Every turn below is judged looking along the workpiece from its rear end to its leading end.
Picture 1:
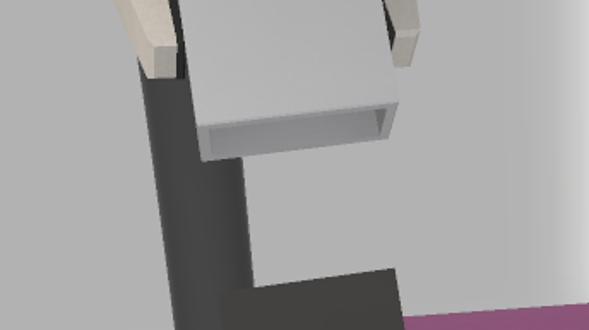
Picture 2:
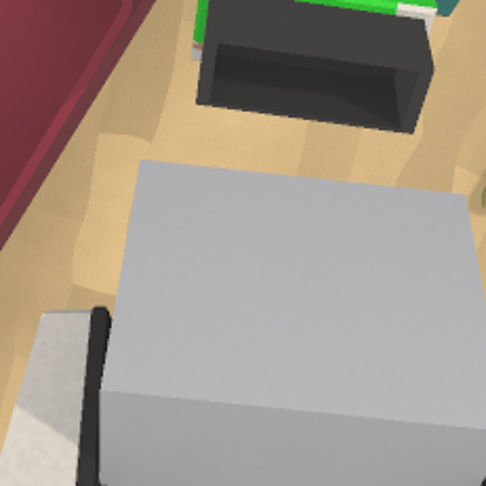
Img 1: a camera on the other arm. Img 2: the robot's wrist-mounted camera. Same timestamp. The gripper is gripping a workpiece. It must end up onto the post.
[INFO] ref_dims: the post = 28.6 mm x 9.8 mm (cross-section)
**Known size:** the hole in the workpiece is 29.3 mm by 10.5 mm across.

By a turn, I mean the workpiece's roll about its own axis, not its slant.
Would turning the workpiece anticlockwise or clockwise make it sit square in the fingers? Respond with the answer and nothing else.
anticlockwise
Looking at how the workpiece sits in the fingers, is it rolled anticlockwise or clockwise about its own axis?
clockwise
